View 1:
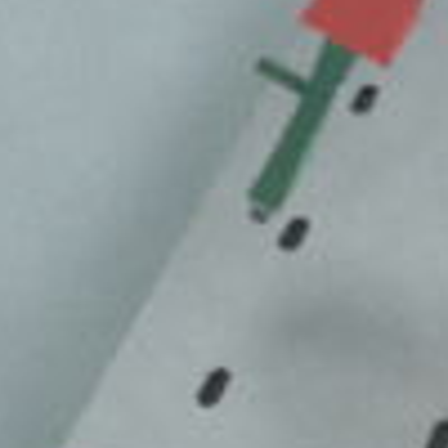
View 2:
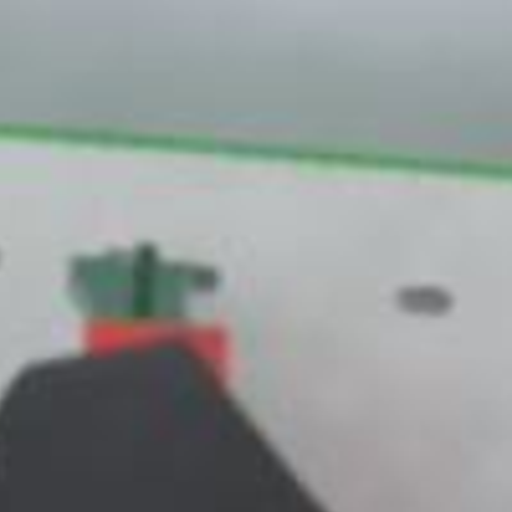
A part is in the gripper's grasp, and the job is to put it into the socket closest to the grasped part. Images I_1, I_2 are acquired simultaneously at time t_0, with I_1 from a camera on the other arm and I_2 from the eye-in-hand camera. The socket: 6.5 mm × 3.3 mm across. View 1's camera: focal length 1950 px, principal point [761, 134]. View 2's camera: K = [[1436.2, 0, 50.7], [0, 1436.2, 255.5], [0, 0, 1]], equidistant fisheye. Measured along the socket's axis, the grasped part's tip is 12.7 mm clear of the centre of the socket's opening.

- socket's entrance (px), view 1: [294, 234]
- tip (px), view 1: [263, 209]
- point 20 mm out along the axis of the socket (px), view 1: [272, 142]
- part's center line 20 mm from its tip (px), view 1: [315, 107]
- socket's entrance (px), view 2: [194, 278]
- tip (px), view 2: [125, 261]
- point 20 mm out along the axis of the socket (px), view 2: [170, 257]
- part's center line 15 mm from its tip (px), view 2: [134, 308]
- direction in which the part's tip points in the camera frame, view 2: [-0.01, -0.31, 0.95]
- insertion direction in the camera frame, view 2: [0.22, 0.12, 0.97]
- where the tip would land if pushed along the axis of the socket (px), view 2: [143, 274]
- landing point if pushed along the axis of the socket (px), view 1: [277, 267]
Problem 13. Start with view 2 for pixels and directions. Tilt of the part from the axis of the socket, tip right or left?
left
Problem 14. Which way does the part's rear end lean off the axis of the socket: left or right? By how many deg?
12 deg right
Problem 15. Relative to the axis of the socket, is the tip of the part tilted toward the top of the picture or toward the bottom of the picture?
up
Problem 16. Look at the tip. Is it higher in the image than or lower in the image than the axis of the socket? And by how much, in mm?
0.7 mm higher
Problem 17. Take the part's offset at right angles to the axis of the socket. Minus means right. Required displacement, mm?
-6.1 mm
